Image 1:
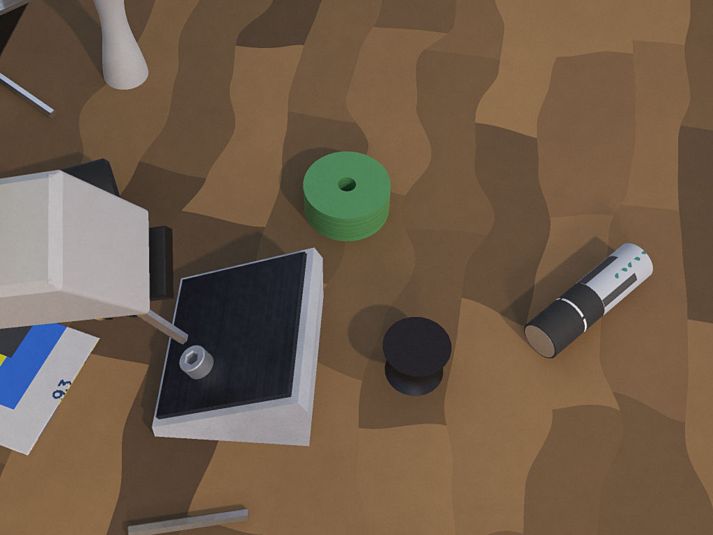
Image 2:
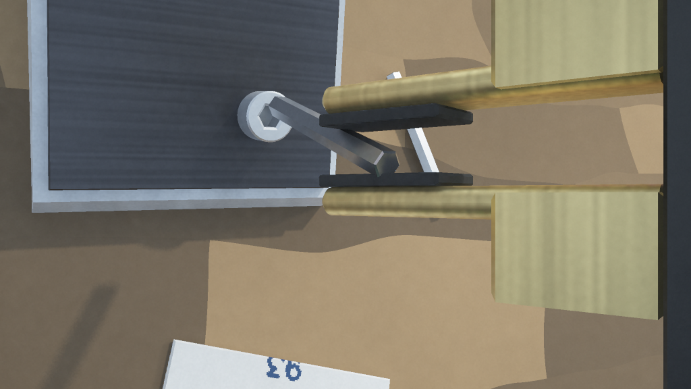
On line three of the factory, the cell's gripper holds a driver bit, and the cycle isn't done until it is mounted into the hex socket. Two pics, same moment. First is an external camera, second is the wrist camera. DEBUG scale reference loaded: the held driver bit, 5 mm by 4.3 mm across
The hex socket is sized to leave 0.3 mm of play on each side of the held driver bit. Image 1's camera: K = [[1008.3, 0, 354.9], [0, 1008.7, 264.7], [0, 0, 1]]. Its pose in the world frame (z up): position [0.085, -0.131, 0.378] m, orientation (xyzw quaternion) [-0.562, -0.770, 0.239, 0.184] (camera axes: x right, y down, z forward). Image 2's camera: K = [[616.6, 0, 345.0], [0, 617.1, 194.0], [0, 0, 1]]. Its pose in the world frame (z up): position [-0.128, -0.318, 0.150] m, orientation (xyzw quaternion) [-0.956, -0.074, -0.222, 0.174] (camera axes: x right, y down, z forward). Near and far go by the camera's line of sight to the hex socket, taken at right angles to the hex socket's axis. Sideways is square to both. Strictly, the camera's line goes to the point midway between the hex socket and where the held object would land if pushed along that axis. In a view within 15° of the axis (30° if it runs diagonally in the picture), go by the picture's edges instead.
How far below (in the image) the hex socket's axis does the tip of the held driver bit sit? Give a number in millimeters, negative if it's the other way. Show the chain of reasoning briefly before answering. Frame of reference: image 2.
Leading end at (278,106), hex socket at (271,116)
Gap along the axis ≈ 10.0 mm
Pushed straight in, it lands at (262,105)
Its miss has a component of 11.0 px up in the image
Scale that way ≈ 4.32 px/mm
Offset = 11.0 / 4.32 = 2.5 mm
Answer: -2.5
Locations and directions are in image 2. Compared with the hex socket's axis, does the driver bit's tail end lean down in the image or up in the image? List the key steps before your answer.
Leading end at (278,106)
30 mm back along its center line: (340,139)
If it were straight, that would be at (342,110)
The difference has a component of 29.7 px down in the image
At about 5.69 px/mm, that's 29.7 / 5.69 = 5.2 mm
Its tail end leans asin(5.2 / 30) = 10° that way, so its leading end points up in the image
Answer: down
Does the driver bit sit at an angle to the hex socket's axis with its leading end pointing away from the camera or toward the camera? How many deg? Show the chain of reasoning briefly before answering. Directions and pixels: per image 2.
Leading end at (278,106)
30 mm back along its center line: (340,139)
If it were straight, that would be at (342,110)
The difference has a component of 1.5 px away from the camera
At about 4.99 px/mm, that's 1.5 / 4.99 = 0.3 mm
Its tail end leans asin(0.3 / 30) = 1° that way, so its leading end points toward the camera
Answer: 1° toward
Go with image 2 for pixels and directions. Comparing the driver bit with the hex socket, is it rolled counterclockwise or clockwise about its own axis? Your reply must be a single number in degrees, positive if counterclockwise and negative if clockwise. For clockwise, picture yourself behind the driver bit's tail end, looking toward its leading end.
-1
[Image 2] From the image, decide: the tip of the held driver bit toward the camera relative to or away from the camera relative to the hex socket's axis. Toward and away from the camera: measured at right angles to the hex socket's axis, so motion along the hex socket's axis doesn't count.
toward
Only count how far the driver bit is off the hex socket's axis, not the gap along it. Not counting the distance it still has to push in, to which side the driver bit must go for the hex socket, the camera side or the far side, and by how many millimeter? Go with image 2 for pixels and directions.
To the far side, 2.5 mm.
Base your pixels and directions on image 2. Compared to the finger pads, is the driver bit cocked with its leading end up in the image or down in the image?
up
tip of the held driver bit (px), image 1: (184,339)
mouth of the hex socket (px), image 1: (191,357)
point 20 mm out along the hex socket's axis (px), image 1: (163,333)
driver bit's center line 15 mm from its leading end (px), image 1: (157,321)
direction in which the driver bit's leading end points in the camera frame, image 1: [0.58, 0.50, 0.65]
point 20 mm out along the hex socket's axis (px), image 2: (306,120)
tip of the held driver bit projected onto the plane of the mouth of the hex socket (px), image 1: (197,351)
